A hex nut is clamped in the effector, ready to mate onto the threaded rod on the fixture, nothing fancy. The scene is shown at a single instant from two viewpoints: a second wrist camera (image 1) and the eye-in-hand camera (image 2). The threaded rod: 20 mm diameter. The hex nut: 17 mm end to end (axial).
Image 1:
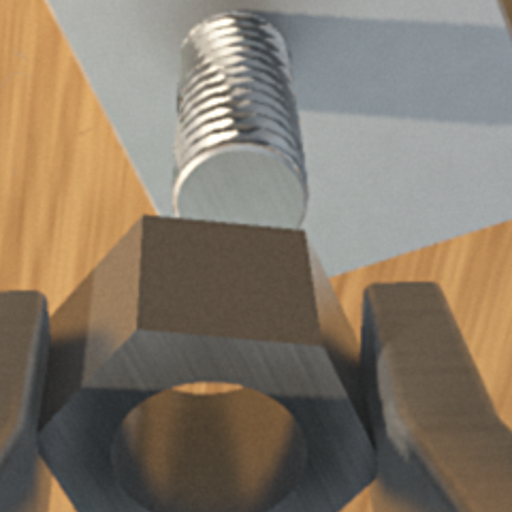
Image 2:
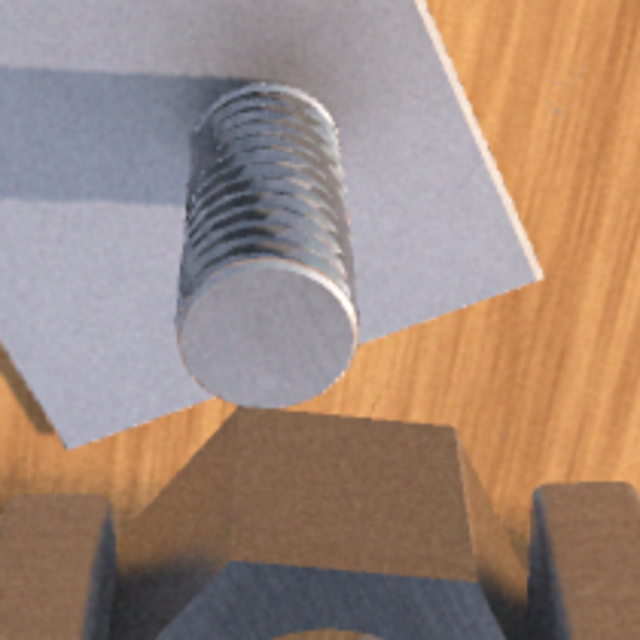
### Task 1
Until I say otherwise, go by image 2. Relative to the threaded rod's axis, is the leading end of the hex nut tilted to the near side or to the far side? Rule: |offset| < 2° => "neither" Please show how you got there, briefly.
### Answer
If it were straight, the hex nut would be seen about 46° from end-on
It's seen about 45° from end-on
Its rear end leans 46 - 45 = 1° to the near side, so its leading end points to the far side
=> neither

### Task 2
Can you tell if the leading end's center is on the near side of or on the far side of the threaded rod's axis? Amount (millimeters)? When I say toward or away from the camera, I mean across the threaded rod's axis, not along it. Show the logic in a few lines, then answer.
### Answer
Image 2: leading end at [322, 557], threaded rod at [267, 340]
Image 1: leading end at [206, 329], threaded rod at [240, 203]
Let g be the gap along the axis, d the offset away from image 2's camera, and s the offset to the right in image 2
s ≈ 4.7 mm
In image 2 it looks 18.6 mm out along the axis: 0.62 g + 0.78 d - 0.02 s = 18.6
In image 1 it looks 14.0 mm out along the axis: 0.62 g - 0.78 d - 0.02 s = 14.0
Solving: g = 26.4 mm, d = 2.9 mm
=> 2.9 mm to the far side

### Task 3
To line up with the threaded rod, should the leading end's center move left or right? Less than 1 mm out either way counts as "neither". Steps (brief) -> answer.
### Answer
Leading end at [322, 557], threaded rod at [267, 340]
Gap along the axis ≈ 26.3 mm
Pushed straight on, it lands at [312, 361]
Its miss has a component of 44.7 px right
Scale that way ≈ 9.45 px/mm
Offset = 44.7 / 9.45 = 4.7 mm
=> left

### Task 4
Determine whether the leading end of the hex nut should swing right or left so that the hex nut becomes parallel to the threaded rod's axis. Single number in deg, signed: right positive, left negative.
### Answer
-1
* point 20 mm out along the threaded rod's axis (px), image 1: [244, 309]
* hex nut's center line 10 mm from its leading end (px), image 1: [207, 399]
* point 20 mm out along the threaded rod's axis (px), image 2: [268, 480]
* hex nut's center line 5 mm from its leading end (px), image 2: [323, 602]
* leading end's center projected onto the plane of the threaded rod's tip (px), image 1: [206, 186]

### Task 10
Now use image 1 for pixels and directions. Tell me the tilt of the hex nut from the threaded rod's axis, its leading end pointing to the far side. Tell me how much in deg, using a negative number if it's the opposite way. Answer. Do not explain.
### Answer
-1

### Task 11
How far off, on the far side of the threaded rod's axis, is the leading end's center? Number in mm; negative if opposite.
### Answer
-3.0

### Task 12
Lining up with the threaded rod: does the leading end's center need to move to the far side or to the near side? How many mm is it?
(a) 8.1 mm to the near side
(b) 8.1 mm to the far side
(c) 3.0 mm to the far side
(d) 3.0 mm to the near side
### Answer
c
